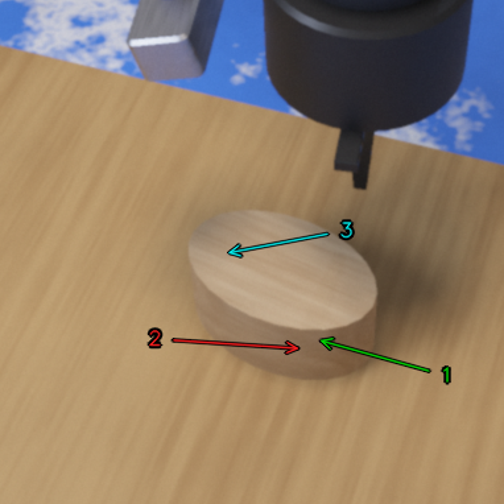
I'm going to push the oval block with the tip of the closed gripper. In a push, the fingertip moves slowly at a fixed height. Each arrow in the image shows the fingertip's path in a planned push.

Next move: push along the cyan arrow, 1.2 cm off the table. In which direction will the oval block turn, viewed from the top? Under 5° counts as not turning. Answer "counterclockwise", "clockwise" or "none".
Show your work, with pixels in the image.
The push goes from (327, 234) to (229, 252).
In the image, it goes mostly left.
The center of mass is at (282, 294). Projected to the push's height, it's at (282, 306).
The push's line passes above the center of mass.
Pushing left, above the center of mass, turns it counterclockwise.
Answer: counterclockwise
